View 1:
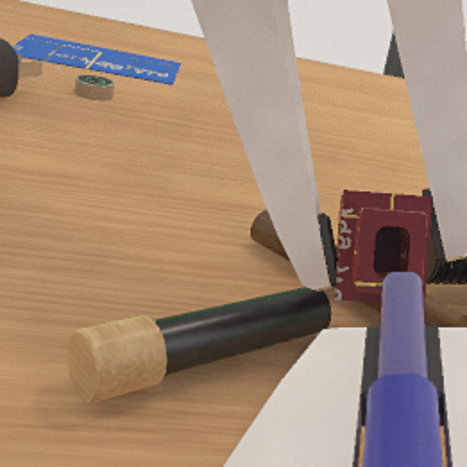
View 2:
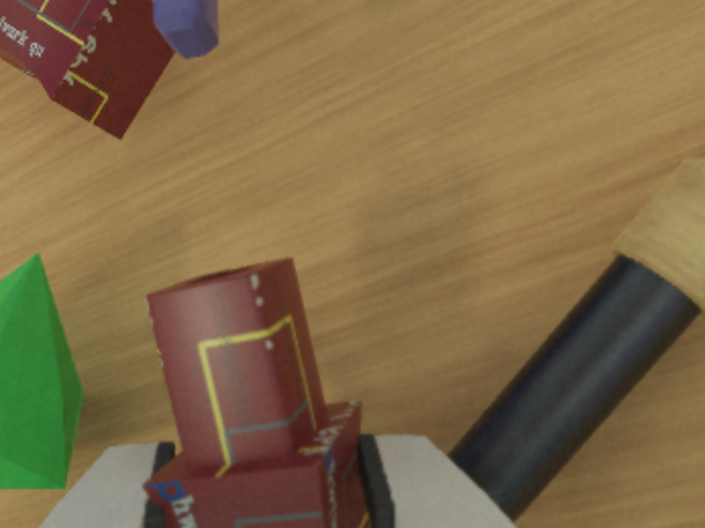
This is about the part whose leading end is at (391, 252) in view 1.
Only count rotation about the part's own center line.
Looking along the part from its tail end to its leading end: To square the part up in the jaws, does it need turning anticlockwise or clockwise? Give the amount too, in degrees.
18 degrees clockwise

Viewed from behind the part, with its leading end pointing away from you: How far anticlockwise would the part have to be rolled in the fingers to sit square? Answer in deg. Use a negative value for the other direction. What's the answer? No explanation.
-18

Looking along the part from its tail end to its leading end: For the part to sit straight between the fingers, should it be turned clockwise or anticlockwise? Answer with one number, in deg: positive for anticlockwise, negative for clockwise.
-18
